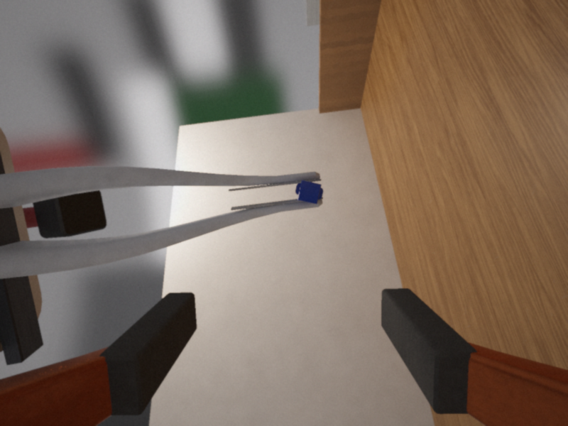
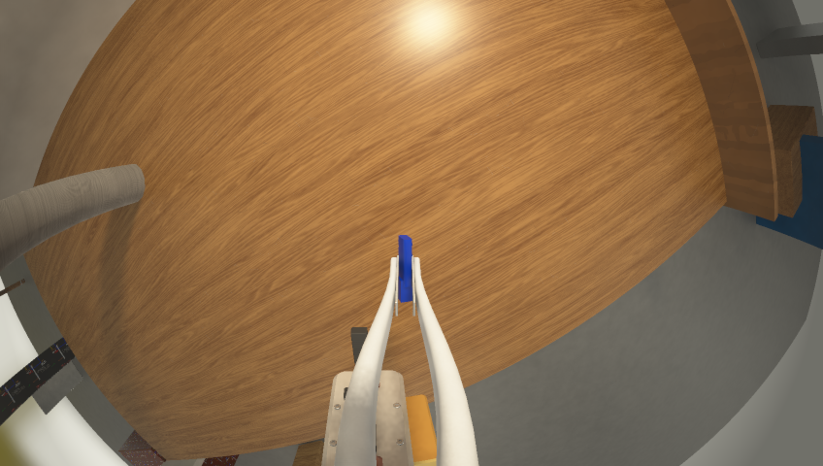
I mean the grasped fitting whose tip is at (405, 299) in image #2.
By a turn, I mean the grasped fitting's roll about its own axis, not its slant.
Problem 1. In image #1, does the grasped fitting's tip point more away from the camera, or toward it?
Toward
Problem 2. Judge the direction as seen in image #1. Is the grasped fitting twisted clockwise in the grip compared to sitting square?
Yes
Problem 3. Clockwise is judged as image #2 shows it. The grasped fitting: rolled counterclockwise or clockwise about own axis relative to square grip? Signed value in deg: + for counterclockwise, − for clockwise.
19
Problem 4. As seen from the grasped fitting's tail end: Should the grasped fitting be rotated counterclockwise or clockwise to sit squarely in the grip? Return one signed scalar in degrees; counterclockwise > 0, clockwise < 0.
-19
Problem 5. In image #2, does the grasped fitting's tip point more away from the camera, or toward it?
Away
